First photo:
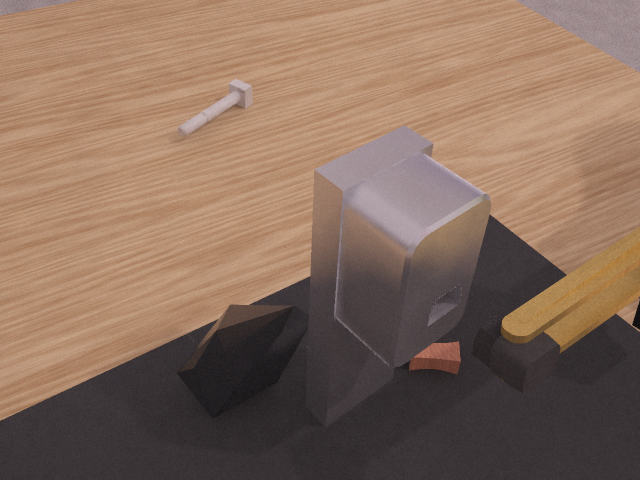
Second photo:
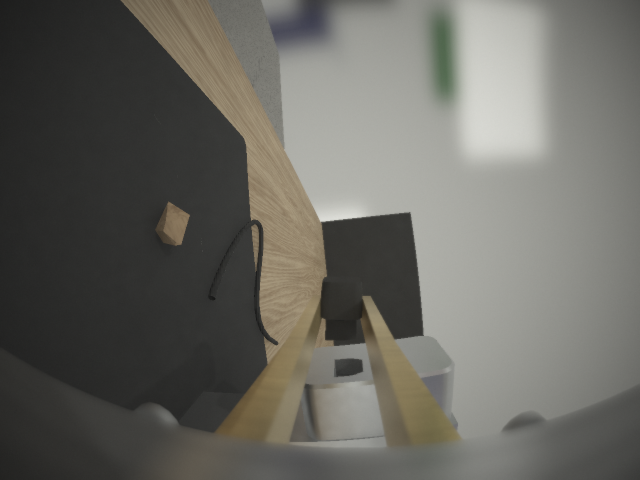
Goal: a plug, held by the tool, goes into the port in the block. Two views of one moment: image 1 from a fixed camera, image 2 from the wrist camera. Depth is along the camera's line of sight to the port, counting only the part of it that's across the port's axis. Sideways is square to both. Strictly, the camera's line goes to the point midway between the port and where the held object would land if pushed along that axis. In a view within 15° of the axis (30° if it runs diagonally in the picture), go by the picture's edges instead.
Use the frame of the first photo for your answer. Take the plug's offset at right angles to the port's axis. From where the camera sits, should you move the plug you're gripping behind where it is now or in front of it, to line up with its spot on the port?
In front
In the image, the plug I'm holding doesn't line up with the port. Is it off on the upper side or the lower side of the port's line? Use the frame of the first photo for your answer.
upper
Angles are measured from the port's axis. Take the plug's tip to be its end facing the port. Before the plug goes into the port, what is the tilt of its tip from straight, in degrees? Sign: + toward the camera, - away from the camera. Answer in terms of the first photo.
-7°
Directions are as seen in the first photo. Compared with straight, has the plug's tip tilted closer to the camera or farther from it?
Farther from the camera.
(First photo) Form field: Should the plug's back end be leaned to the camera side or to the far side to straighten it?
The back end should be leaned 7° to the far side.
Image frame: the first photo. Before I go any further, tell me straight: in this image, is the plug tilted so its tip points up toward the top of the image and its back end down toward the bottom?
No
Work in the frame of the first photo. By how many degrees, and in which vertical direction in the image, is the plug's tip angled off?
2° down
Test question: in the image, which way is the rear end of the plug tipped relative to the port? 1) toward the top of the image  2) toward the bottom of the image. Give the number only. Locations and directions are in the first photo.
1
